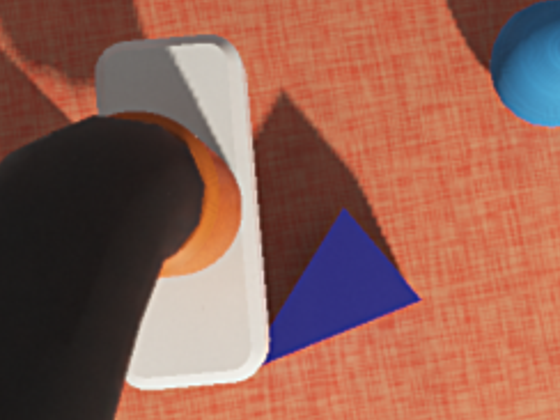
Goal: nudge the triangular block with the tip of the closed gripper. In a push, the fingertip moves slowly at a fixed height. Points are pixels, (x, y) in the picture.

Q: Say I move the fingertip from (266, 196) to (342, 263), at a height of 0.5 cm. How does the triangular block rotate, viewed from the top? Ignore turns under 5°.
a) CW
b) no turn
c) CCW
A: a
